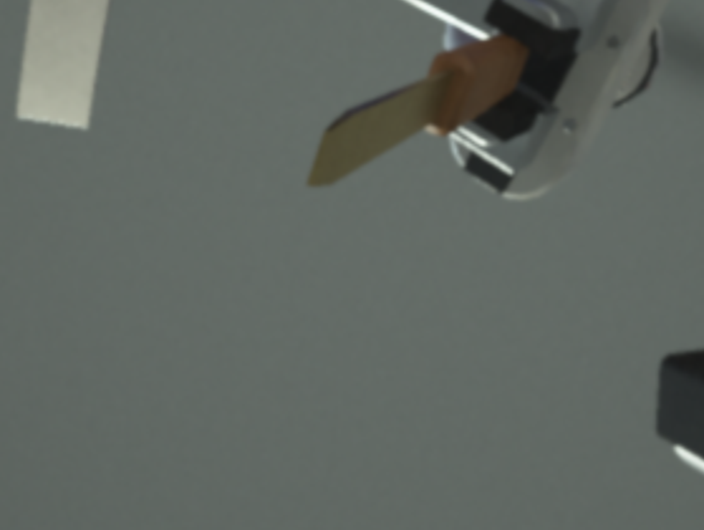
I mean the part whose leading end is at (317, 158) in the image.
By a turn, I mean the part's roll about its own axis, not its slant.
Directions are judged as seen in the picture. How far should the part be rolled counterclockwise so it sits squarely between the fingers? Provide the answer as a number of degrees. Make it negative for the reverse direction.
-6
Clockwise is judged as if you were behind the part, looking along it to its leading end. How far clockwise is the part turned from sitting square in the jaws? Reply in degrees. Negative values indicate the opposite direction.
6
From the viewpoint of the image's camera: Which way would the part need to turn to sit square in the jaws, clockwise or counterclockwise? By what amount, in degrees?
clockwise, 6°
